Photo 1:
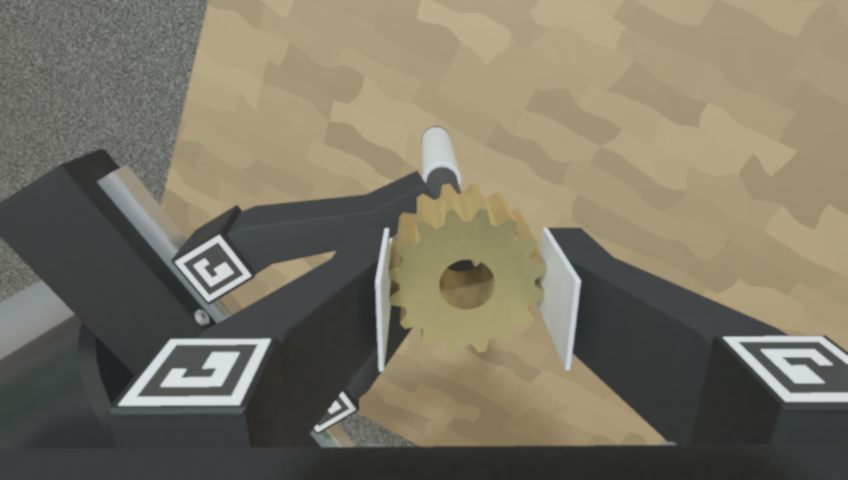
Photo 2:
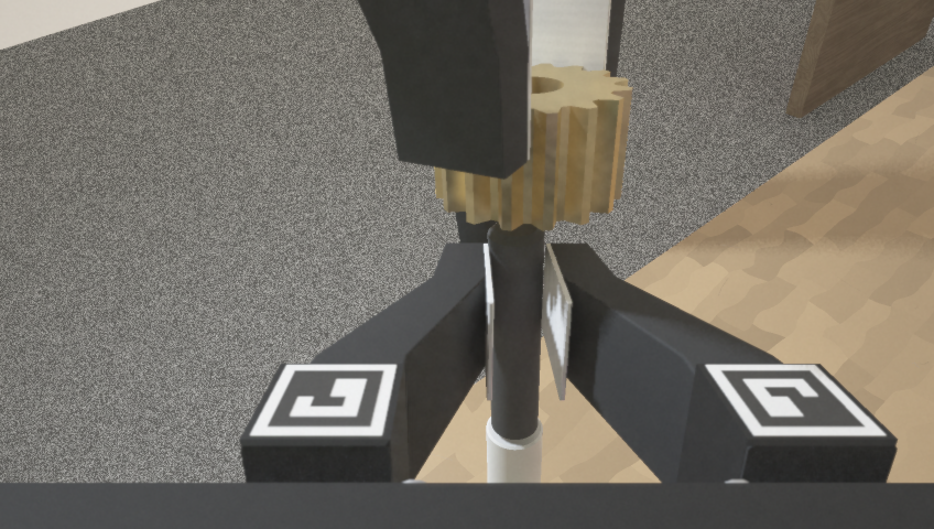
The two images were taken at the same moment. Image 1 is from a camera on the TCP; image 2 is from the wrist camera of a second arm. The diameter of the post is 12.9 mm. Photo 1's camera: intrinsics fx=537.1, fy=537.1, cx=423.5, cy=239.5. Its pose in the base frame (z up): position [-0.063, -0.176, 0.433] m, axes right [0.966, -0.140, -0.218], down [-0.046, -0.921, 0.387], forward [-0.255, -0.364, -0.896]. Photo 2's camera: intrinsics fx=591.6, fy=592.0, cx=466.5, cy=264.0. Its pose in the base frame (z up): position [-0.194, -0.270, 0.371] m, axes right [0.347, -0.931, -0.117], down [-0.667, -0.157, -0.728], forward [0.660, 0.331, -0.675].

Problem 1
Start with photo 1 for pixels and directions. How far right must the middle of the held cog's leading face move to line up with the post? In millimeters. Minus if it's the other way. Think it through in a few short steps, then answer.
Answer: Leading end at [460, 249], post at [449, 235]
Gap along the axis ≈ 8.1 mm
Pushed straight on, it lands at [458, 239]
Its miss has a component of 8.3 px right
Scale that way ≈ 3.32 px/mm
Offset = 8.3 / 3.32 = 2.5 mm
=> -2.5

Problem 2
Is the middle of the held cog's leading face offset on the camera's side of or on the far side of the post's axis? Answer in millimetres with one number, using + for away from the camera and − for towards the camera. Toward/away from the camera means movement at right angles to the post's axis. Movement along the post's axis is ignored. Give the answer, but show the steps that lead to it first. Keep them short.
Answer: Photo 1: leading end at [460, 249], post at [449, 235]
Photo 2: leading end at [527, 189], post at [516, 226]
Let g be the gap along the axis, d the offset away from photo 1's camera, and s the offset to the right in photo 1
s ≈ 2.5 mm
In photo 1 it looks 4.5 mm out along the axis: 0.36 g + 0.93 d - 0.02 s = 4.5
In photo 2 it looks 8.1 mm out along the axis: 0.89 g - 0.12 d + 0.44 s = 8.1
Solving: g = 8.1 mm, d = 1.8 mm
=> +1.8
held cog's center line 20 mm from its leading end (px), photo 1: [466, 280]
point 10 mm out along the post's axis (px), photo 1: [451, 248]
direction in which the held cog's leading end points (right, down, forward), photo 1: [-0.01, -0.37, 0.93]
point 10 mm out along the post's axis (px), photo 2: [516, 184]
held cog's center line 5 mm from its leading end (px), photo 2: [527, 167]
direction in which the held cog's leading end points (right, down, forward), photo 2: [0.03, 0.86, 0.51]
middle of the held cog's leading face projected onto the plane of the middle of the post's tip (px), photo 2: [526, 222]
